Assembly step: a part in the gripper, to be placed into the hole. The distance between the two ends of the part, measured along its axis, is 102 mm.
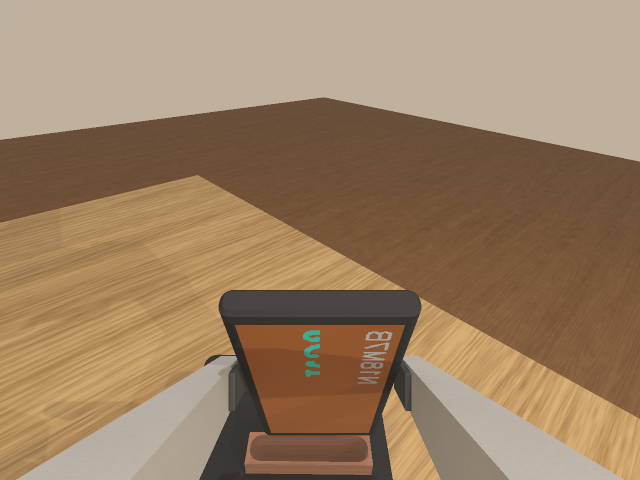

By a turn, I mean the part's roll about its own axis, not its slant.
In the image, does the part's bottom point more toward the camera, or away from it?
away
